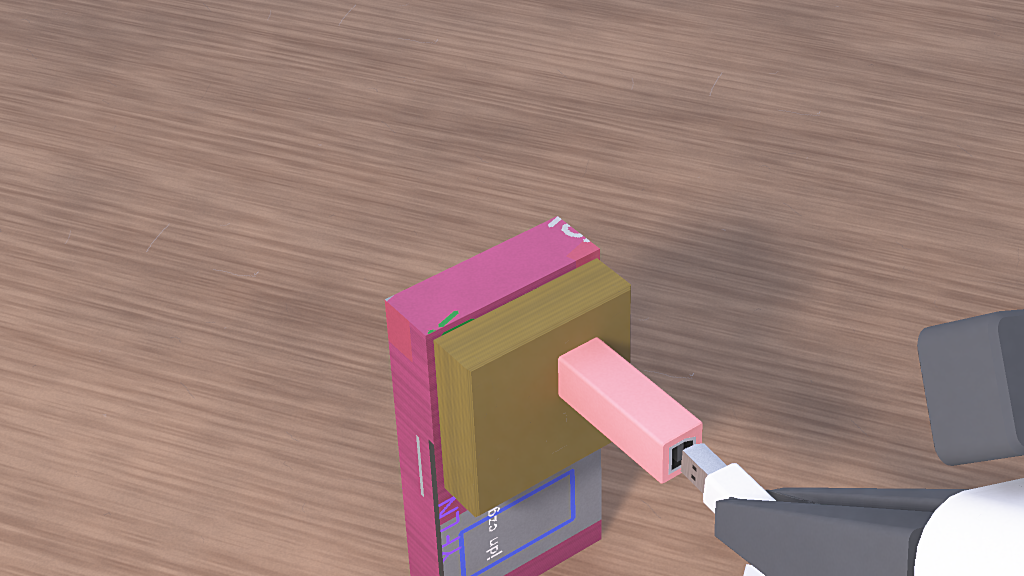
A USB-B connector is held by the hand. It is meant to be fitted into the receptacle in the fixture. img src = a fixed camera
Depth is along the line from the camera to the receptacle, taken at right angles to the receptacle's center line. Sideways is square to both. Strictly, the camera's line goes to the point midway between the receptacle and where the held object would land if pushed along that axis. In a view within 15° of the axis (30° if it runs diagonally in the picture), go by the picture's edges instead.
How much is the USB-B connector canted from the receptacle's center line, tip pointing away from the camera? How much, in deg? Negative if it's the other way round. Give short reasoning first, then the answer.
Tip at x=691, y=455
10 mm back along its center line: x=714, y=477
If it were straight, that would be at x=716, y=475
The difference has a component of 0.1 px towards the camera
At about 1.96 px/mm, that's 0.1 / 1.96 = 0.1 mm
Its back end leans asin(0.1 / 10) = 1° that way, so its tip points away from the camera
Answer: 1

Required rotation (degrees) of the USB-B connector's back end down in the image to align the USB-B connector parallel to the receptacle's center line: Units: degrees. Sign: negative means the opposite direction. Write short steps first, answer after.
Tip at x=691, y=455
10 mm back along its center line: x=714, y=477
If it were straight, that would be at x=716, y=475
The difference has a component of 2.5 px down in the image
At about 3.73 px/mm, that's 2.5 / 3.73 = 0.7 mm
Its back end leans asin(0.7 / 10) = 4° that way, so its tip points up in the image
Answer: -4

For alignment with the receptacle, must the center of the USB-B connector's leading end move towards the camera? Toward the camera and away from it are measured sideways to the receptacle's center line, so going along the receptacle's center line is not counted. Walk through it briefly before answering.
Tip at x=691, y=455, receptacle at x=682, y=453
Gap along the axis ≈ 8.8 mm
Pushed straight in, it lands at x=670, y=437
Its miss has a component of 19.1 px towards the camera
Scale that way ≈ 1.98 px/mm
Offset = 19.1 / 1.98 = 9.6 mm
Answer: no
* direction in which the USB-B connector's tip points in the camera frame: [-0.55, -0.54, 0.64]
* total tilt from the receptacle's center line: 4°
